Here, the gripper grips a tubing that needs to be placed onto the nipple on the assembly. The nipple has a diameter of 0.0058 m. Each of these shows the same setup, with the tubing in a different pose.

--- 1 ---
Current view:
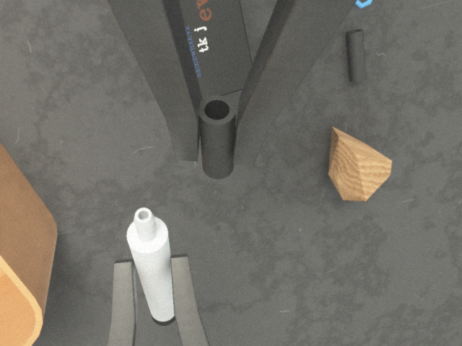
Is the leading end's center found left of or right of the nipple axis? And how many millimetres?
Right, 21.5 mm
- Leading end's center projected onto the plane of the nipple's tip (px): (218, 166)

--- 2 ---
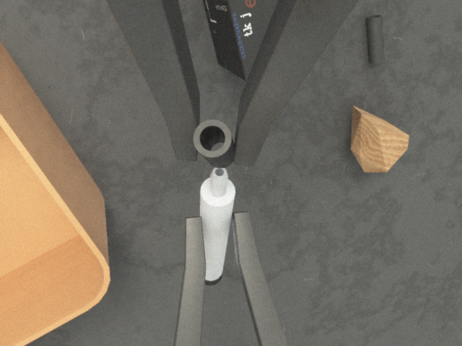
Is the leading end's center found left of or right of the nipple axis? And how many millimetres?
Left, 0.1 mm
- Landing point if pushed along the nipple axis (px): (218, 175)

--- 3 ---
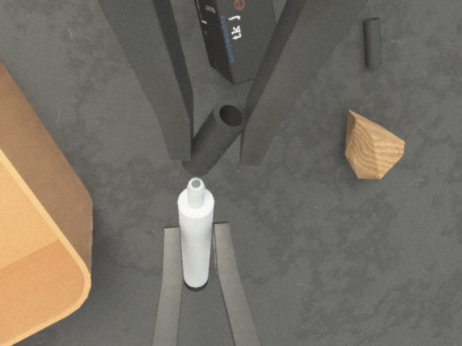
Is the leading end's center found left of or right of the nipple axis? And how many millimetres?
0.0 mm
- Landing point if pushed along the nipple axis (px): (196, 180)

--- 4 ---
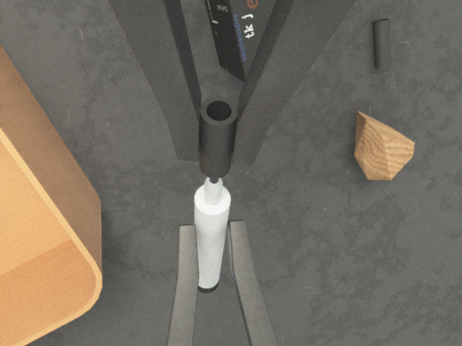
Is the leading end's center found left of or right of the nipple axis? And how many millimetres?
0.0 mm
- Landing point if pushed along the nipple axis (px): (213, 179)

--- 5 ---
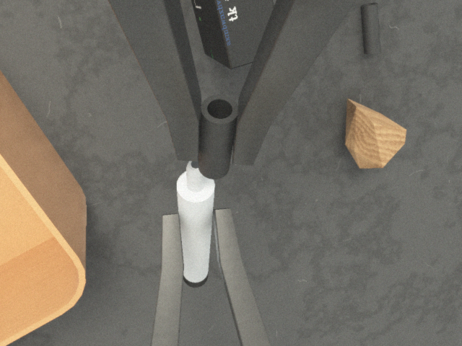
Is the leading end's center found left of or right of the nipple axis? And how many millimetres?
Right, 5.2 mm
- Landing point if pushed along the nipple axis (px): (213, 167)

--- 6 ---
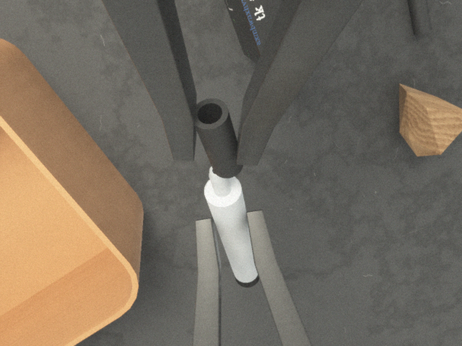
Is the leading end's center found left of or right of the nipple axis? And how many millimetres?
Right, 3.5 mm
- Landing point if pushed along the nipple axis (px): (228, 168)

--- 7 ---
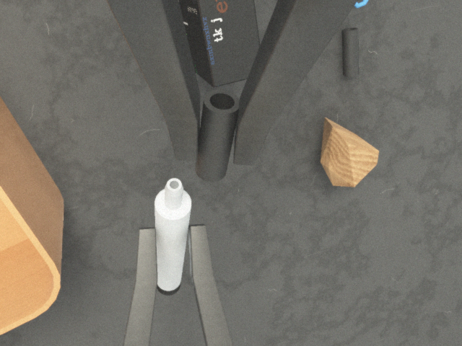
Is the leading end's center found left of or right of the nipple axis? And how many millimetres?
Right, 10.1 mm
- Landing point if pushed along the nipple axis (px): (207, 186)

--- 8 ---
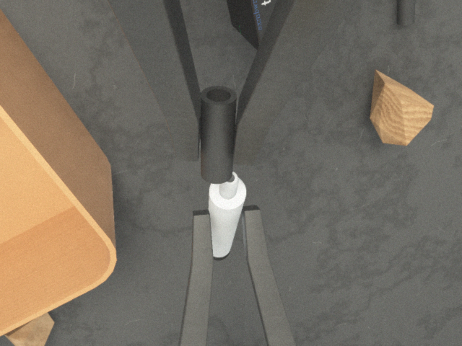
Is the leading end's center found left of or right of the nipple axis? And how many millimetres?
Left, 4.0 mm
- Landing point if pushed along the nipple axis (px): (216, 179)
